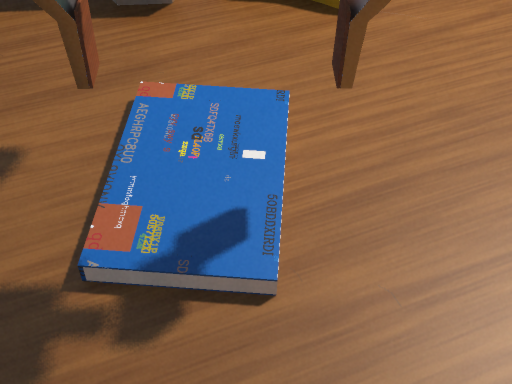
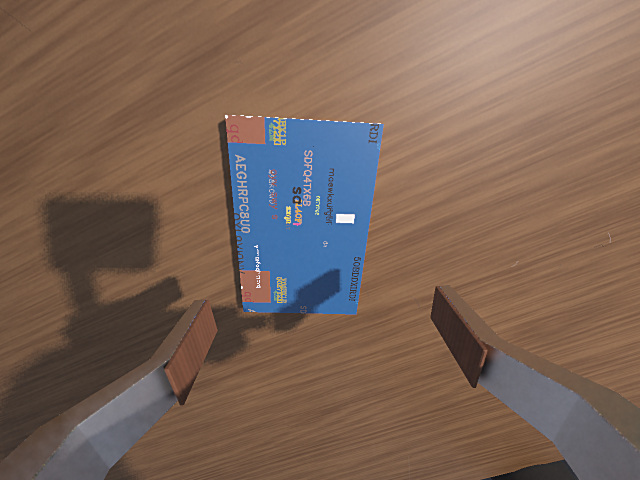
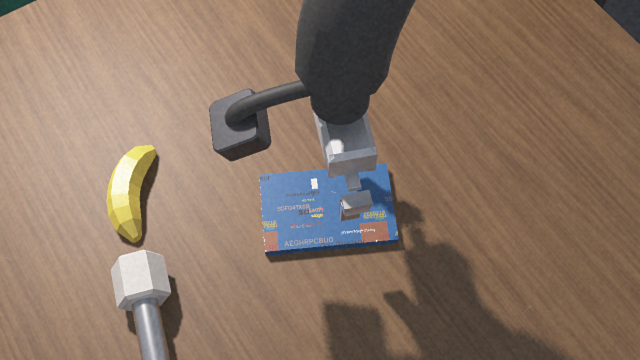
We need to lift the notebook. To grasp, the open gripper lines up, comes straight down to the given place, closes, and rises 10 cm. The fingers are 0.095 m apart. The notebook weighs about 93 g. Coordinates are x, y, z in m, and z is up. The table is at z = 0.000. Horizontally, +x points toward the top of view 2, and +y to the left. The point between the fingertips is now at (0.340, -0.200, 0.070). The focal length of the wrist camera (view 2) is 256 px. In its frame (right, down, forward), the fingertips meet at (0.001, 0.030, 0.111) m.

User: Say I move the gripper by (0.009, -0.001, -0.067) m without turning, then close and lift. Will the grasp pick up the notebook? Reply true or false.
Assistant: false
